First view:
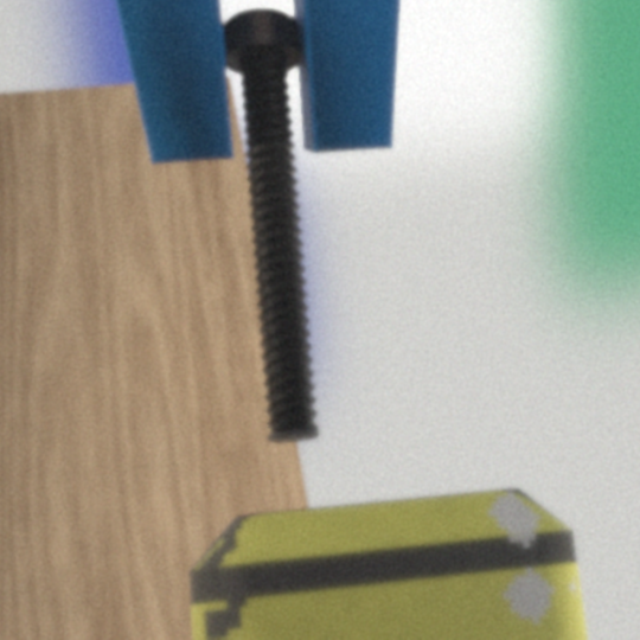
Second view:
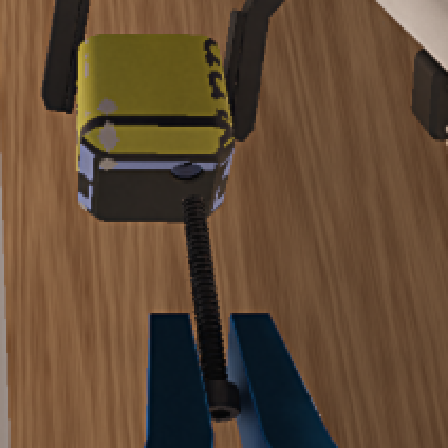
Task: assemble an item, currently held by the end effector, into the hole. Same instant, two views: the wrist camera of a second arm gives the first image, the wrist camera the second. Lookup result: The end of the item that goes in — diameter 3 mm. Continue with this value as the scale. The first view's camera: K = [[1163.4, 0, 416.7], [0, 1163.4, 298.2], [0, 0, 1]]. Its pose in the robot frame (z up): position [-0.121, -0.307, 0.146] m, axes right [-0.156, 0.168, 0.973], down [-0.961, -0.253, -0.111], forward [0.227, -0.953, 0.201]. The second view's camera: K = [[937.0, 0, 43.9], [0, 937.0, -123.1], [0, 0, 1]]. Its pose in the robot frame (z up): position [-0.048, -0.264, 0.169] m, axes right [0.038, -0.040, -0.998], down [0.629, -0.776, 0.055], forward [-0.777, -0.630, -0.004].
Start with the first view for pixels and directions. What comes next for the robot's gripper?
It's lined up and straight, so push it straight in.
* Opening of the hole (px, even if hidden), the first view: [306, 514]
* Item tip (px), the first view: [293, 439]
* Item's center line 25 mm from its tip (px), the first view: [260, 23]
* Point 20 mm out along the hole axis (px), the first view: [277, 168]
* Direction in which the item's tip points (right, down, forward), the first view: [0.11, 0.97, -0.23]
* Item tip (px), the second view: [193, 200]
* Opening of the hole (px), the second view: [186, 173]
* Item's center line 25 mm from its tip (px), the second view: [219, 413]
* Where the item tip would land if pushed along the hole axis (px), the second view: [189, 172]
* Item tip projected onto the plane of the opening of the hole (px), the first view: [300, 514]
